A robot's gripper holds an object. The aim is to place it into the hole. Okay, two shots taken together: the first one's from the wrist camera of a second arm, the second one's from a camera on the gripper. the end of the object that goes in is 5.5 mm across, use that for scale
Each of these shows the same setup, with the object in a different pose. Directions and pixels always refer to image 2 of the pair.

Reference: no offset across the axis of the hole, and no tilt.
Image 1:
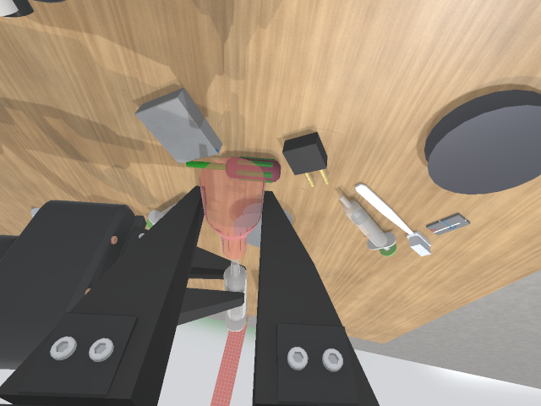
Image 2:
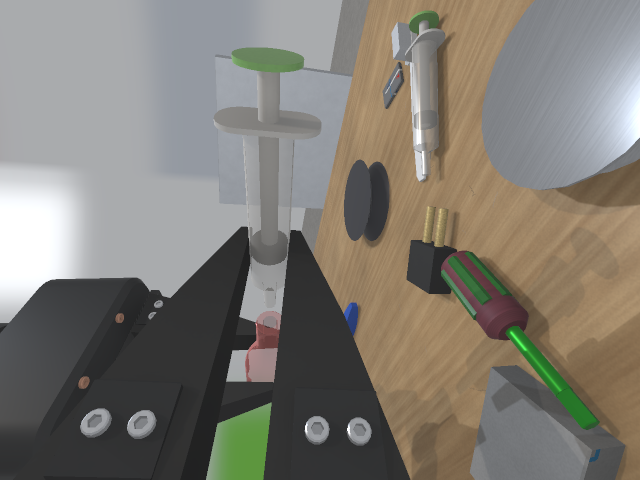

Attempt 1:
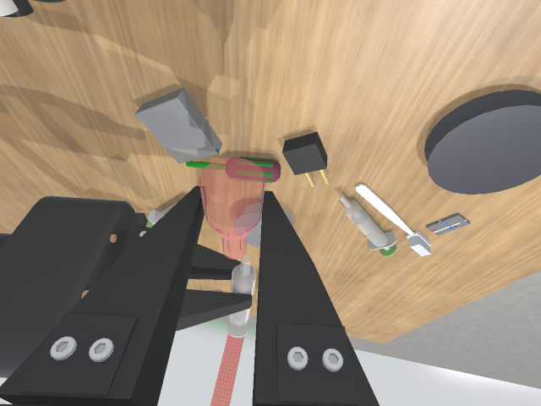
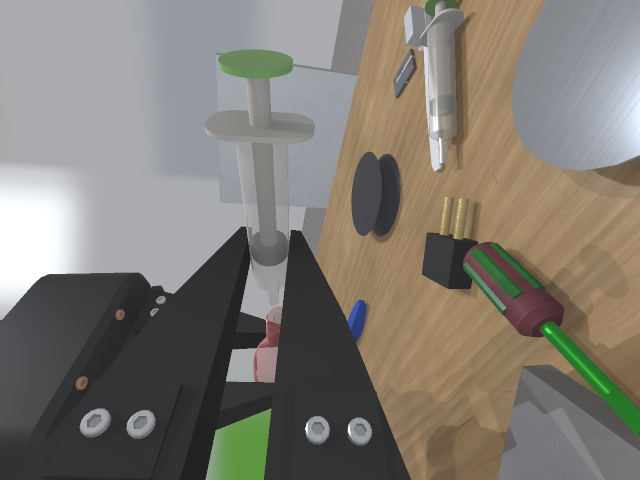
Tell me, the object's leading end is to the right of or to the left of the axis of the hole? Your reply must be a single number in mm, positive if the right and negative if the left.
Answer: -3.4

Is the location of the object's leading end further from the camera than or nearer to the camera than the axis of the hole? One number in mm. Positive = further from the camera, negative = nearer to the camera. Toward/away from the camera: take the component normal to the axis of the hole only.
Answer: 6.6
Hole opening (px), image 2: [281, 318]
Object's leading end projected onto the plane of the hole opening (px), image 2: [273, 305]
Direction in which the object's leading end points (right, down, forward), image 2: [-0.05, 0.73, 0.68]

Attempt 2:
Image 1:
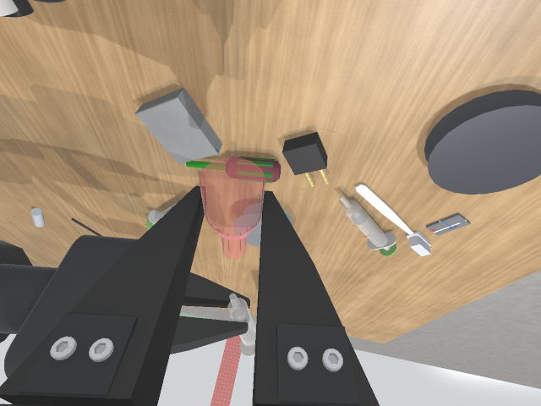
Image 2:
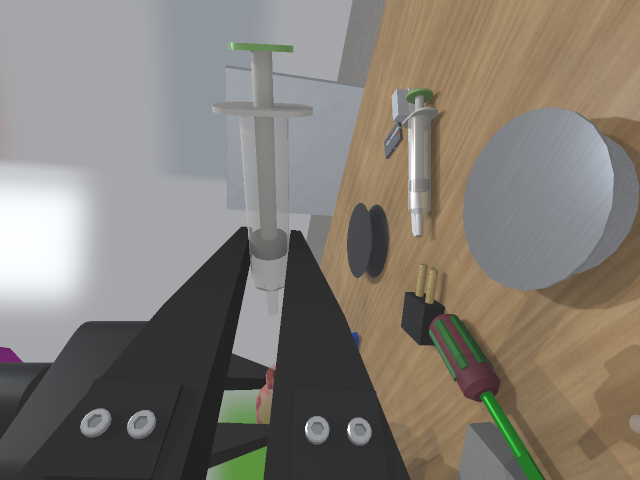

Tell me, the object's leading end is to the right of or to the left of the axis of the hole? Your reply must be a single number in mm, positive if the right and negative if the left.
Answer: -3.2

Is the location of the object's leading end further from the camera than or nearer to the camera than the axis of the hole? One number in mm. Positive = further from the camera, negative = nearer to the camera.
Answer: -1.4
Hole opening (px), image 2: [278, 374]
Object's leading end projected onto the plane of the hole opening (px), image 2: [272, 377]
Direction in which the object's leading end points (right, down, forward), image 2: [-0.04, 0.87, 0.50]

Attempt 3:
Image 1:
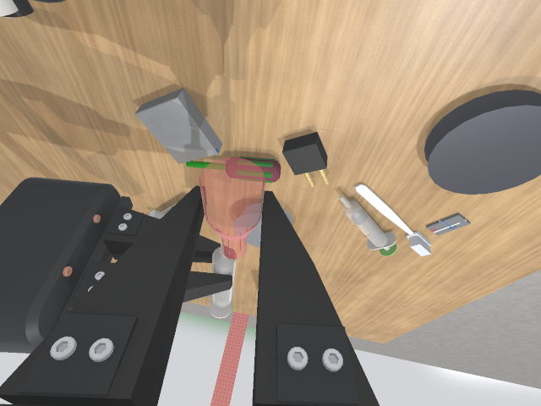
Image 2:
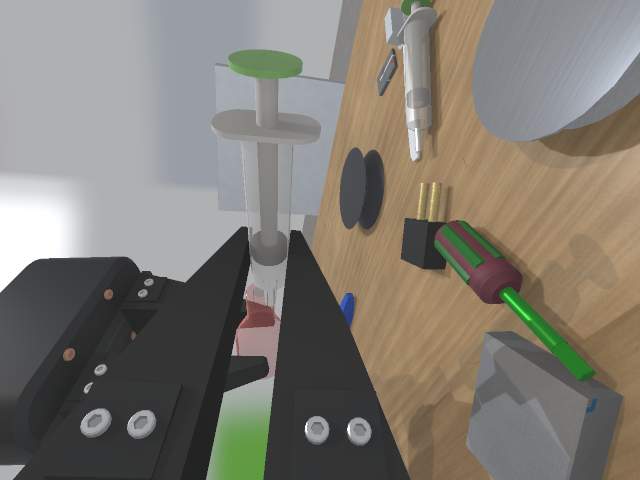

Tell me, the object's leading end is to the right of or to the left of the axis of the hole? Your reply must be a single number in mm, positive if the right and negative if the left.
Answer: 4.2

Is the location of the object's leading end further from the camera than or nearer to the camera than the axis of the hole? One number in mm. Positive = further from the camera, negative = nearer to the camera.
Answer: -6.1
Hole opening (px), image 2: [260, 291]
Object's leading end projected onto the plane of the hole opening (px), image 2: [270, 302]
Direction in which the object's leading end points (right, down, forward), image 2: [-0.09, 0.73, 0.68]
